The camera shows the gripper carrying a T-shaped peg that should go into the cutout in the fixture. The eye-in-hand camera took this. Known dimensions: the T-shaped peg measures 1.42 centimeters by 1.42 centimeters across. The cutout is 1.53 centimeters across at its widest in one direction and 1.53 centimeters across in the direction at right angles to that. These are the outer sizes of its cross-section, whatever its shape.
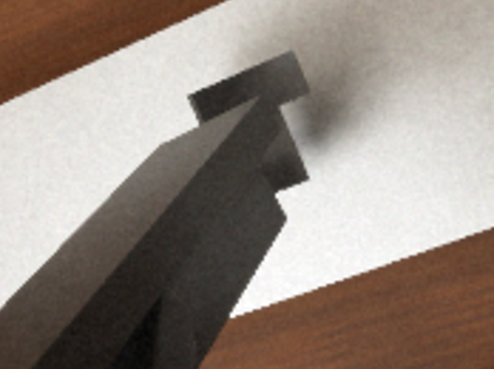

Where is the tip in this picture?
(240, 174)
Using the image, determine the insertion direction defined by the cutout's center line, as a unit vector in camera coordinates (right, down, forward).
[0.27, -0.38, 0.88]
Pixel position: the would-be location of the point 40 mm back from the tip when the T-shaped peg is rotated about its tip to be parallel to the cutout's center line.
(89, 285)
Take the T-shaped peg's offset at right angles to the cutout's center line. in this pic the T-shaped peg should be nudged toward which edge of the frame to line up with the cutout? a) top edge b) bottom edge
a
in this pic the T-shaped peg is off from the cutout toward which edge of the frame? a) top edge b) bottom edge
b
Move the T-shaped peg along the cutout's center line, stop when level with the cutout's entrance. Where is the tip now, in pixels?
(271, 151)
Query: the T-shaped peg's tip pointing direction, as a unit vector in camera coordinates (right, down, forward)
[0.19, -0.47, 0.86]
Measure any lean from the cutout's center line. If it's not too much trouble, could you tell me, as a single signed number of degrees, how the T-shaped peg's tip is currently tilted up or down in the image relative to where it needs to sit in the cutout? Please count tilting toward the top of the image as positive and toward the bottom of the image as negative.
+5°
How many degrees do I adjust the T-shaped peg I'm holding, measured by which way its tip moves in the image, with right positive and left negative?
4°
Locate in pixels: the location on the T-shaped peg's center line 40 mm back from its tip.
(126, 326)
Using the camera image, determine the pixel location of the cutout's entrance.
(264, 131)
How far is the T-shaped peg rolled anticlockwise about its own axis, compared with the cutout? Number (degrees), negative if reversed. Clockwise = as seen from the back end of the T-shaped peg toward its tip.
+3
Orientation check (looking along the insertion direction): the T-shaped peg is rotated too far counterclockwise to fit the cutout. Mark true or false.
True
